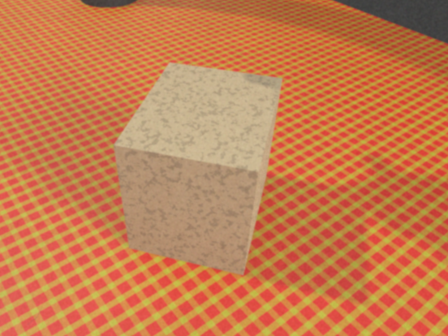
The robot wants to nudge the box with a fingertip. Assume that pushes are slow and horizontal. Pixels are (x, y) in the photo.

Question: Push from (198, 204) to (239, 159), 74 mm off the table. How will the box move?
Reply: It slides, and turns counterclockwise by about 20° (seen from above).
